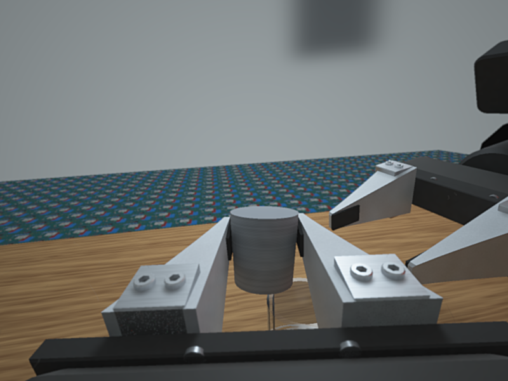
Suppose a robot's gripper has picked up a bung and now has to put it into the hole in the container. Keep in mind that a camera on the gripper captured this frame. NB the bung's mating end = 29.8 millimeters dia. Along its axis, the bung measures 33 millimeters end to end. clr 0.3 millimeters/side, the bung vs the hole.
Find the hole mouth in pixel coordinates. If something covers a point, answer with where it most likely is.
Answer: [303, 300]

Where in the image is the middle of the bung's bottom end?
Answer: [263, 280]

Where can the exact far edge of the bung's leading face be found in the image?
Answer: [265, 268]

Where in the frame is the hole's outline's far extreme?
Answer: [300, 281]

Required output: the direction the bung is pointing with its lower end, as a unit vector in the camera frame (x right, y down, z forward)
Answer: [-0.01, 0.99, 0.10]

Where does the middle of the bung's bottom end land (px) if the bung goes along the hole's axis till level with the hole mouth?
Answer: [264, 302]

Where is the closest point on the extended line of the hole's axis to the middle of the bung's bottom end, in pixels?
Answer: [303, 278]

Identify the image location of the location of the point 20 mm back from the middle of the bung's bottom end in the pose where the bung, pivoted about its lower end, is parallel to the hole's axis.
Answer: [262, 242]

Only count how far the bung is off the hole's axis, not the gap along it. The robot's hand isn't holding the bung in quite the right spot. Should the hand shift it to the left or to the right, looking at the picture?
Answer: It should shift it to the right.

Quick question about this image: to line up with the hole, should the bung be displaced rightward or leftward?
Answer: It should be displaced rightward.

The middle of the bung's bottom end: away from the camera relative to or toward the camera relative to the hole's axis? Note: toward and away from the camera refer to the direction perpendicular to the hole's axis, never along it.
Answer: Toward

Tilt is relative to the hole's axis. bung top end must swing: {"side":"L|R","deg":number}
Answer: {"side":"L","deg":2}

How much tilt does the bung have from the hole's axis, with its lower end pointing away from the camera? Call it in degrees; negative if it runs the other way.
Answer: -11
